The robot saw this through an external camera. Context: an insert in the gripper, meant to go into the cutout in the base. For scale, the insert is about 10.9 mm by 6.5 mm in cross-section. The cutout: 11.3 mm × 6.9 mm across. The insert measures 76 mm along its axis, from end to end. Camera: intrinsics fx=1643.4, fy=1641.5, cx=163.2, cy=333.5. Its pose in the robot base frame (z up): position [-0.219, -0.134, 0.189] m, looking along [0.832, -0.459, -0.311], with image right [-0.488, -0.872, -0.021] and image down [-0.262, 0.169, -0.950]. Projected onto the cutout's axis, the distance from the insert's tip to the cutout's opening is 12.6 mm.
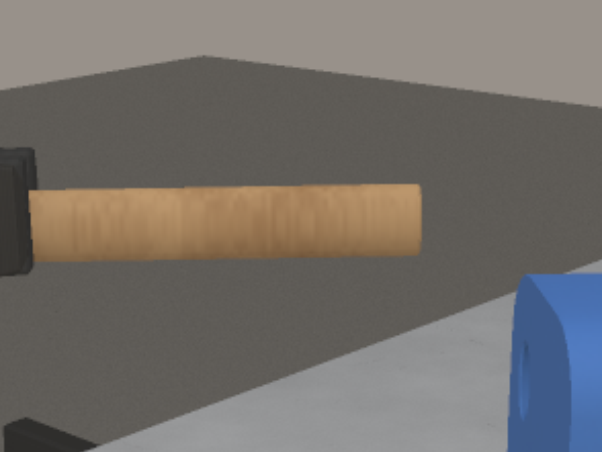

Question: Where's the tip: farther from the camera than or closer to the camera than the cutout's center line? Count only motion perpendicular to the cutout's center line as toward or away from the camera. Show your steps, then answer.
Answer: Tip at [419, 219], cutout at [524, 380]
Gap along the axis ≈ 12.6 mm
Pushed straight in, it lands at [503, 218]
Its miss has a component of 18.3 px farther from the camera
Scale that way ≈ 1.33 px/mm
Offset = 18.3 / 1.33 = 13.8 mm
=> farther
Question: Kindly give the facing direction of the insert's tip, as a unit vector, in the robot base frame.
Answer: [-0.50, -0.87, 0.00]
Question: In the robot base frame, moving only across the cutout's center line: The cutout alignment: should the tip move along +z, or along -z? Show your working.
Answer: Move down in the image ≈ 23.6 mm, along [-0.25, 0.15, -0.96]
Move farther from the camera ≈ -13.7 mm, along [0.83, -0.48, -0.29]
z: 23.6 × -0.96 + -13.7 × -0.29 = -18.7 mm
=> -z
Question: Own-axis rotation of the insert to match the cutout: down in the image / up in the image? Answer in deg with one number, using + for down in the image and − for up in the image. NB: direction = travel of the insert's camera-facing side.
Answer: 6
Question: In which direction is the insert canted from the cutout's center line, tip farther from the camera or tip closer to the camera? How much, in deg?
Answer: 0°
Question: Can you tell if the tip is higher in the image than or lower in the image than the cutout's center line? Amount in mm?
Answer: higher, 23.6 mm
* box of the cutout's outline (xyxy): [519, 342, 529, 418]
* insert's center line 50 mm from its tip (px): [85, 225]
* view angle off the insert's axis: 82°
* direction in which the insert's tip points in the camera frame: [1.00, -0.02, -0.02]
